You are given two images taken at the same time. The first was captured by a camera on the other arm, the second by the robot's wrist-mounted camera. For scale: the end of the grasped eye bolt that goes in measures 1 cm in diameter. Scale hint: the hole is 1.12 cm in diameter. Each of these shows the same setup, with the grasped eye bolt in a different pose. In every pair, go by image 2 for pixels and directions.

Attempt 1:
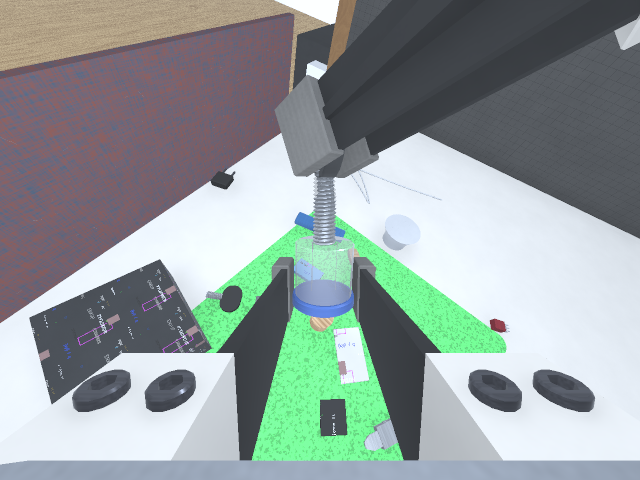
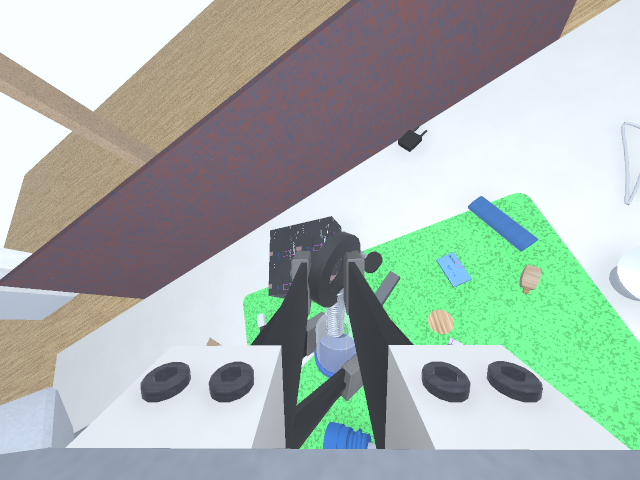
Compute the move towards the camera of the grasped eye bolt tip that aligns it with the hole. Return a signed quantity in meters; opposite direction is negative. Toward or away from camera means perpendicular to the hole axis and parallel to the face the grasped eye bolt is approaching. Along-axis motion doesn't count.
-0.0014
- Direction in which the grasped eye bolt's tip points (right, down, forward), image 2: [0.02, 0.84, 0.55]

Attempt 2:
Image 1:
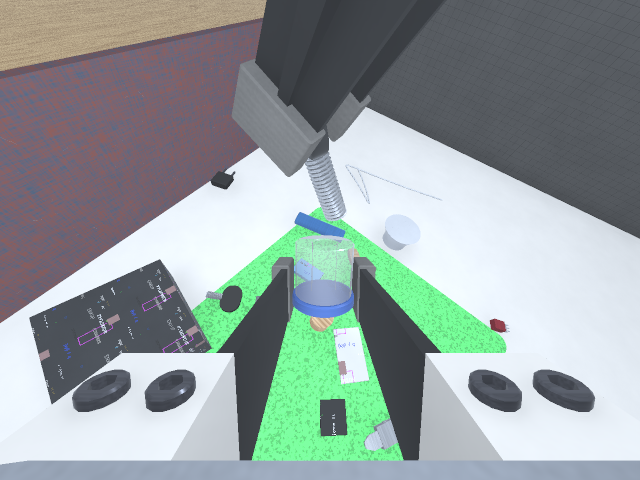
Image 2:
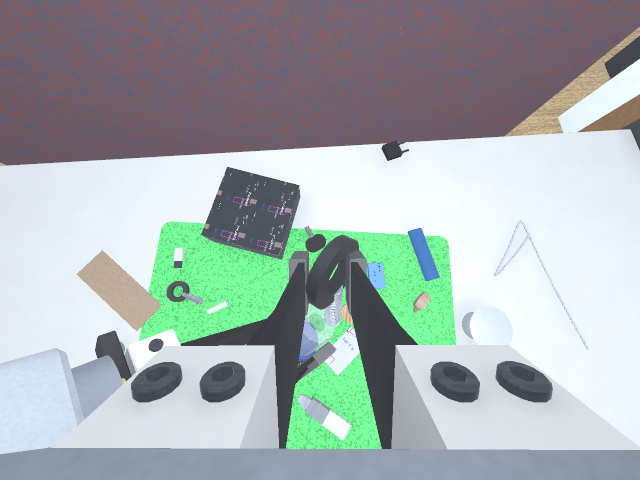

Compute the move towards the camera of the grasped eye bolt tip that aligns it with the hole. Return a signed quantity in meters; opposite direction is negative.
0.0000
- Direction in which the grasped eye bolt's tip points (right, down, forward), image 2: [0.02, 0.72, 0.70]

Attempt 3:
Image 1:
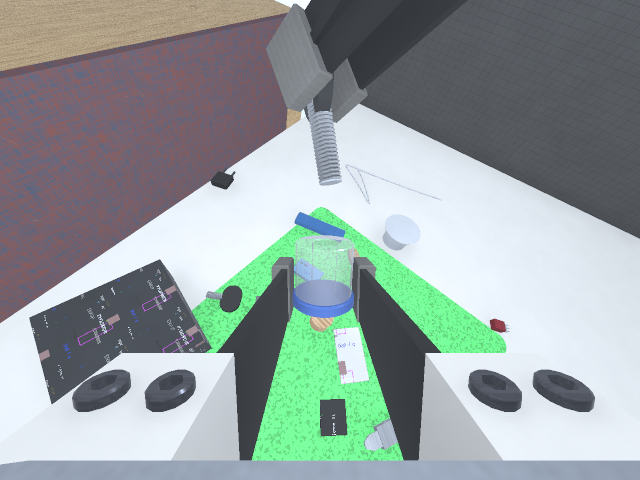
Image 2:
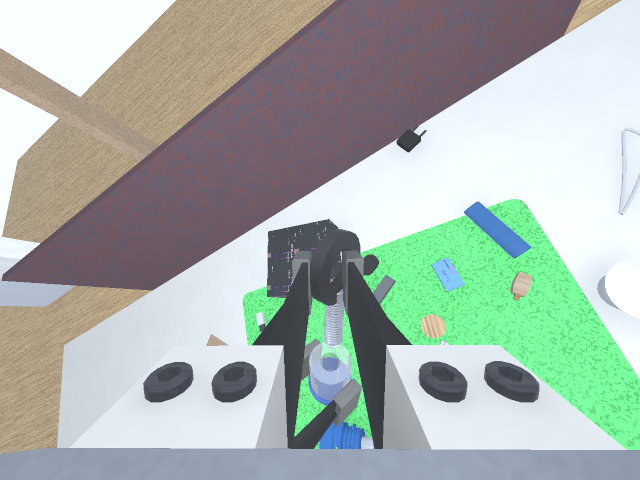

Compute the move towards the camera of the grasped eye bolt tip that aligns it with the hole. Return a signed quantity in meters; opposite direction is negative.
-0.0011
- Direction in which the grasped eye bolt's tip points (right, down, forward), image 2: [-0.02, 0.93, 0.38]
